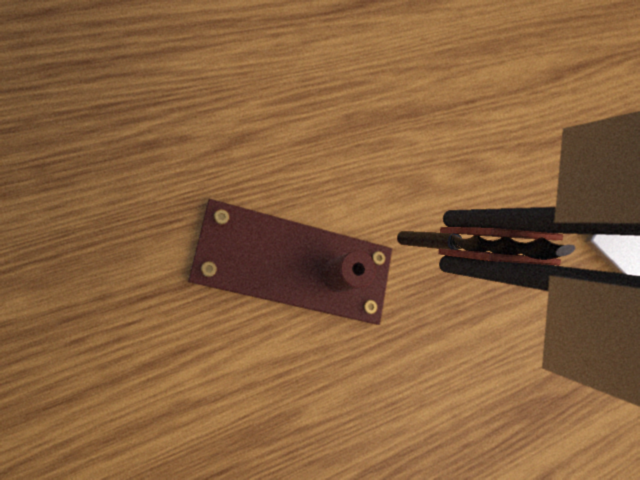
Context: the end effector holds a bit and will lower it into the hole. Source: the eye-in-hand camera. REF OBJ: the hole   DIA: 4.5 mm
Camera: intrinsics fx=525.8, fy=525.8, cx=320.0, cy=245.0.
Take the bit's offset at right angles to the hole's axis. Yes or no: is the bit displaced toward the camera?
No
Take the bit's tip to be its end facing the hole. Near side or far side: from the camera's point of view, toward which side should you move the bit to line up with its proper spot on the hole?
Near side
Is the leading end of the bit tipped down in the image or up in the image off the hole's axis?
Up
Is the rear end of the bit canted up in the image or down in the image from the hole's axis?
Down
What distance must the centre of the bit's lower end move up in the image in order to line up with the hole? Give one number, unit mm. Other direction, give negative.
-4.5
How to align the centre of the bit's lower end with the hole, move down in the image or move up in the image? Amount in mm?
Down, 4.5 mm
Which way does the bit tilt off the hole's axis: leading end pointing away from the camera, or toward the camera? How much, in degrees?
Away, 5 deg
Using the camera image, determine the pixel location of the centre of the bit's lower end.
[402, 237]
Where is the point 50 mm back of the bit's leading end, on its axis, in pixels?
[523, 247]
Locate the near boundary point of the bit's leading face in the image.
[396, 239]
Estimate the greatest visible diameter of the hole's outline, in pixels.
14 px
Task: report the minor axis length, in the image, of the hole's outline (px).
13 px
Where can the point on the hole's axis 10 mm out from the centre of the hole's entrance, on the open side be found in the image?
[370, 265]
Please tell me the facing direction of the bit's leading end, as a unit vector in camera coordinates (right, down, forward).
[-0.29, -0.05, 0.96]
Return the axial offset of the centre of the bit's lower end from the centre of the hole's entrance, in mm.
30.5 mm
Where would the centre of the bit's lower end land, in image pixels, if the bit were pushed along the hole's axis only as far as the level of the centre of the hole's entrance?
[360, 254]
